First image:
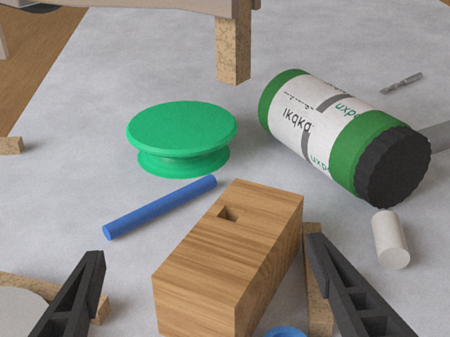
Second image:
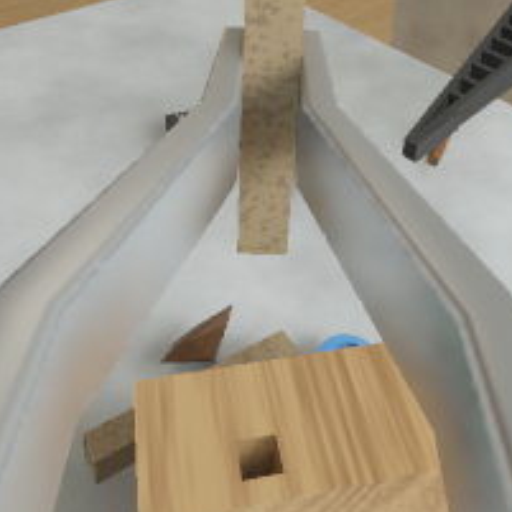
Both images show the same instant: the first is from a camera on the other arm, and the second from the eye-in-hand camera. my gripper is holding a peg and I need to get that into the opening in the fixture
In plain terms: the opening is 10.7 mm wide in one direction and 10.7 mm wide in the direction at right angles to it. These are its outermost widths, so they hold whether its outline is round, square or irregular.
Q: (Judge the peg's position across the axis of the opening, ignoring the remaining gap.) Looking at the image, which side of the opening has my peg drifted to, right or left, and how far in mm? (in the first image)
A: Right, 2 mm

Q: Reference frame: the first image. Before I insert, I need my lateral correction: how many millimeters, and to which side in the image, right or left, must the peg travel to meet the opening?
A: 2 mm, left

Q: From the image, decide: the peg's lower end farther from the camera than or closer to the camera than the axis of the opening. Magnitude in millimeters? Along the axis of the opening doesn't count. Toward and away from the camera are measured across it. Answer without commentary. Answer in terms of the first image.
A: farther, 1 mm

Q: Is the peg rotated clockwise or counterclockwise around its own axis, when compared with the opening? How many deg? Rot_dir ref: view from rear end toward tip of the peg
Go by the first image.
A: clockwise, 12.3°

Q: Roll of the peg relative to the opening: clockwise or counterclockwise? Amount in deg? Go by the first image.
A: clockwise, 12.3°
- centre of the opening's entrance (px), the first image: (230, 213)
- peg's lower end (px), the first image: (233, 79)
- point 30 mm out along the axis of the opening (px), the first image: (229, 163)
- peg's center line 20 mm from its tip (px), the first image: (233, 33)
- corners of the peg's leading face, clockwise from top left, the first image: (216, 80), (231, 73), (250, 78), (235, 86)
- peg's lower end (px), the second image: (262, 238)
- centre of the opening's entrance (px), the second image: (259, 456)
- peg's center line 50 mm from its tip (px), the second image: (273, 27)
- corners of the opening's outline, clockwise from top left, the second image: (235, 441), (275, 433), (284, 473), (241, 481)
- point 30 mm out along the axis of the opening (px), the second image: (263, 376)
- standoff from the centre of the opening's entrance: 71 mm
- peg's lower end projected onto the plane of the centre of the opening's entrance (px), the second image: (251, 451)
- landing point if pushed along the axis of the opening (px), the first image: (234, 212)
